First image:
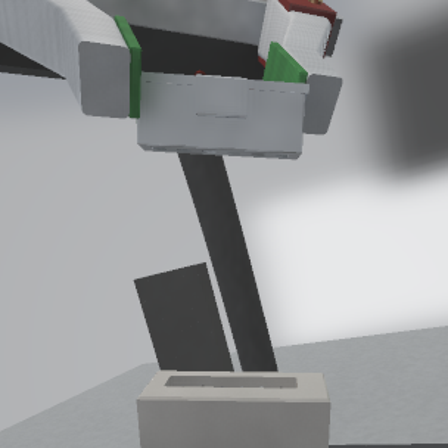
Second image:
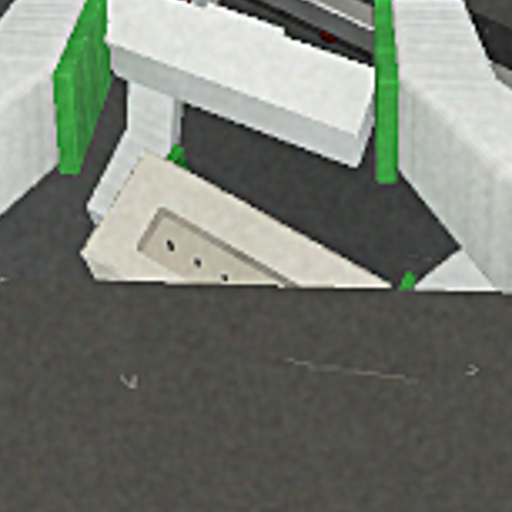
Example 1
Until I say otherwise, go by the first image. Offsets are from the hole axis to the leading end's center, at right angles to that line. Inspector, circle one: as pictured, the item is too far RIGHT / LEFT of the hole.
Left
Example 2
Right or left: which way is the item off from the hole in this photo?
It's off to the left.
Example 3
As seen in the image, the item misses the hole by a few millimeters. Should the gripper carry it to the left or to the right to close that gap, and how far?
To the right, 1.5 mm
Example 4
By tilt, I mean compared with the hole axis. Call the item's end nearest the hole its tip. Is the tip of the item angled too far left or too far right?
Too far left
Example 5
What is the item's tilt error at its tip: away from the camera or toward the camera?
The tip is off by 4.8° toward the camera.
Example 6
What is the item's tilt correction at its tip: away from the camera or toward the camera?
The tip needs 4.8° away from the camera.
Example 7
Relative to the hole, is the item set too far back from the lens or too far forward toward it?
Too far forward toward the lens, 8.2 mm.
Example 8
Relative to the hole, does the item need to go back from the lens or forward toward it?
Back from the lens, 8.2 mm.
